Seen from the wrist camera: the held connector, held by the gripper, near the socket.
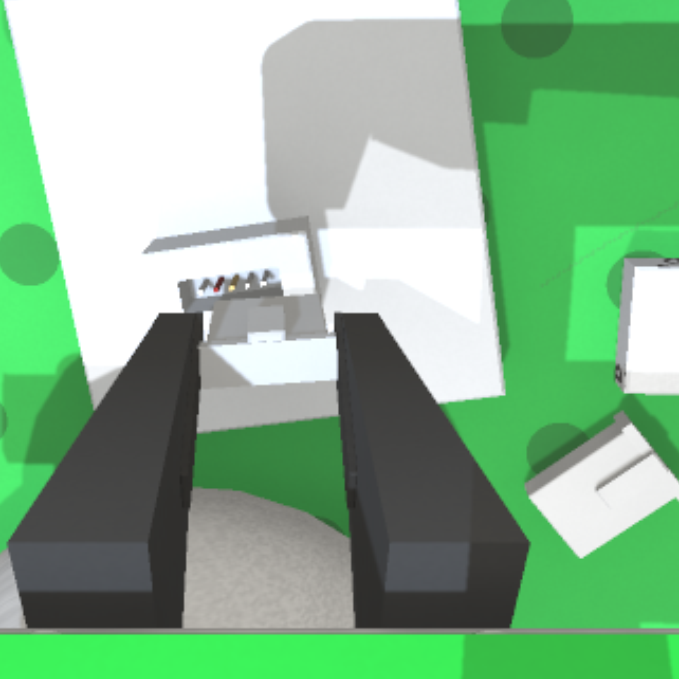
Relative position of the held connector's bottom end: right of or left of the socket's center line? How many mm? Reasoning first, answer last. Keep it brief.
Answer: Leading end at (268, 313), socket at (230, 290)
Gap along the axis ≈ 8.3 mm
Pushed straight in, it lands at (272, 297)
Its miss has a component of 41.8 px right
Scale that way ≈ 6.5 px/mm
Offset = 41.8 / 6.5 = 6.4 mm
Final answer: right, 6.4 mm

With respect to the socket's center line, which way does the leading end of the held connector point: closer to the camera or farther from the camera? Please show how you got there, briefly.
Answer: If it were straight, the held connector would be seen about 18° from end-on
It's seen about 16° from end-on
Its rear end leans 18 - 16 = 2° closer to the camera, so its leading end points farther from the camera
Final answer: farther

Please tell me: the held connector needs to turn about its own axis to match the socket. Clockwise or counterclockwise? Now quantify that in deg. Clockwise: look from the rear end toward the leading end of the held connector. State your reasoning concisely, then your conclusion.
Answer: Across its leading end, its midline runs from (215, 317) to (321, 309)
Matched to the socket, that would run from (216, 321) to (321, 304)
So it's rolled about 5° clockwise
Final answer: counterclockwise, 5°

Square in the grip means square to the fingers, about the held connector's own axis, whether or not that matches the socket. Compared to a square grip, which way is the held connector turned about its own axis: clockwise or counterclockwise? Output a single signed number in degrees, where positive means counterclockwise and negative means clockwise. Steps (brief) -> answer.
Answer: Across its leading end, its midline runs from (215, 317) to (321, 309)
Square in the fingers, that would run from (215, 313) to (321, 313)
So it's rolled about 4° counterclockwise
Final answer: 4

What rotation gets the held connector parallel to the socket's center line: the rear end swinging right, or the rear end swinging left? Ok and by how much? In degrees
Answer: left, 4°

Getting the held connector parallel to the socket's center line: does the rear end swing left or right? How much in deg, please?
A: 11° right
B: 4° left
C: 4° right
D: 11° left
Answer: B

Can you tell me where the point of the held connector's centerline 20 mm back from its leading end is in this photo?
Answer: (268, 358)

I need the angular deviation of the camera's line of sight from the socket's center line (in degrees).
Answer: 17°

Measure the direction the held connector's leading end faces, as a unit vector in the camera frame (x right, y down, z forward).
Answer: [0.00, -0.22, 0.98]

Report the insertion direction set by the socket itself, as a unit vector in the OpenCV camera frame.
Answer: [0.08, -0.23, 0.97]

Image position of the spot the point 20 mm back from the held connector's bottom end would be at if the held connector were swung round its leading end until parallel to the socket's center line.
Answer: (256, 360)
